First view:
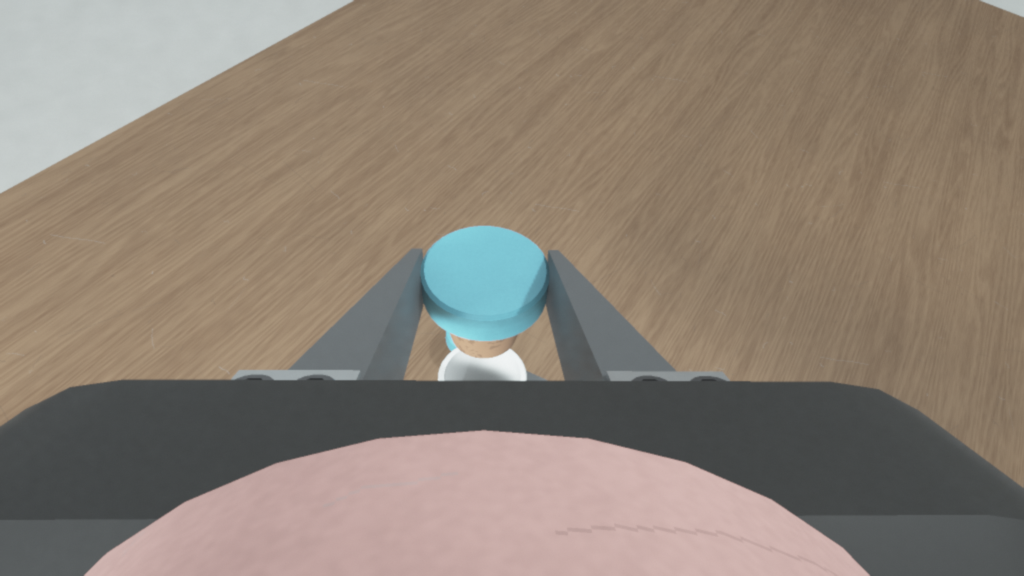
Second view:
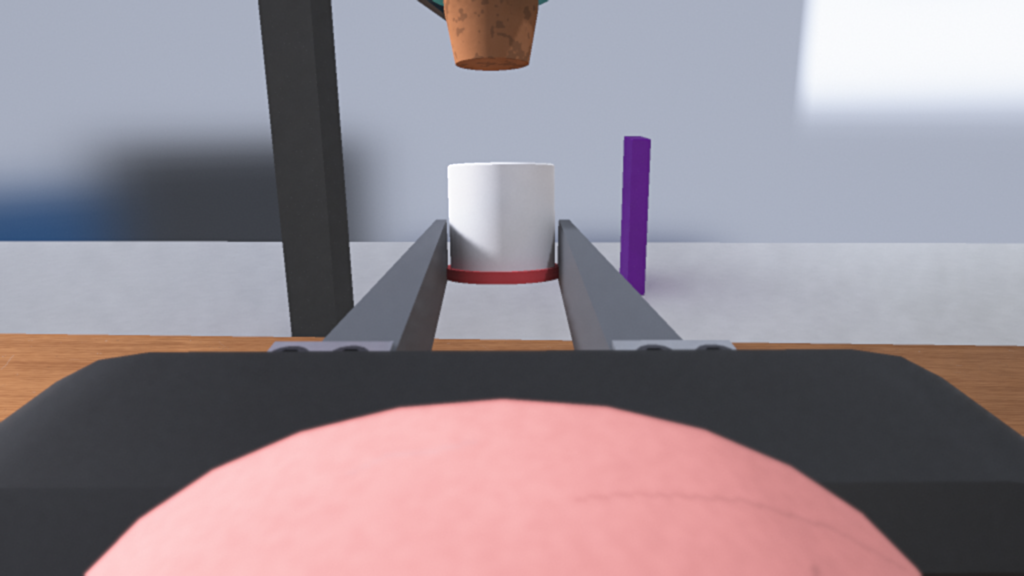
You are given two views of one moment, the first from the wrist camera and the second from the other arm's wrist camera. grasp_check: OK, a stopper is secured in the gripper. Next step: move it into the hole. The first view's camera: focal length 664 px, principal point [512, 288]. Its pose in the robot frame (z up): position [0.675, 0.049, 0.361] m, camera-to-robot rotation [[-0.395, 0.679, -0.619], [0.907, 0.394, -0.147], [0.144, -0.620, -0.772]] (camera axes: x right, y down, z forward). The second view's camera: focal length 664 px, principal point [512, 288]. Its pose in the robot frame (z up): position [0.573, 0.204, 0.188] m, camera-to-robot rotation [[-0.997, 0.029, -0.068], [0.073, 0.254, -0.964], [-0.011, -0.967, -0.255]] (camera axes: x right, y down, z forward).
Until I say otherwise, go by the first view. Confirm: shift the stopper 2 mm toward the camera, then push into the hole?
Not yet. That move goes the wrong way. Move the stopper 2 mm away from the camera. Then push it straight in.
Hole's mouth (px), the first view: [482, 375]
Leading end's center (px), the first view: [483, 331]
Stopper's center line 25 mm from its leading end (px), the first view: [485, 274]
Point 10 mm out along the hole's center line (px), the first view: [482, 357]
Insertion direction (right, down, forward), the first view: [-0.04, 0.67, 0.74]
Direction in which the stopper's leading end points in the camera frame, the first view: [-0.05, 0.66, 0.75]
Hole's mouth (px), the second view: [501, 165]
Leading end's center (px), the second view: [492, 64]
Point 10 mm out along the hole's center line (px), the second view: [500, 127]
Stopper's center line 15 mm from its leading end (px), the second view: [491, 5]
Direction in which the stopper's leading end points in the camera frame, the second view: [0.01, 0.99, 0.15]
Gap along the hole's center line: 26 mm
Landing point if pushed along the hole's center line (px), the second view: [493, 165]
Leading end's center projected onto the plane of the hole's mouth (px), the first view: [483, 381]
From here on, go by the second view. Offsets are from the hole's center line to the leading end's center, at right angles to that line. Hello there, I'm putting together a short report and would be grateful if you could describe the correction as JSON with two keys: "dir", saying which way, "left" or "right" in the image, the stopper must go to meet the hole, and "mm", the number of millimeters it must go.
{"dir": "right", "mm": 2}
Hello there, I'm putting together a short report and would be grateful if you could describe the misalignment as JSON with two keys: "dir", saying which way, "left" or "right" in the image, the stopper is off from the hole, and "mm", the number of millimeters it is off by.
{"dir": "left", "mm": 2}
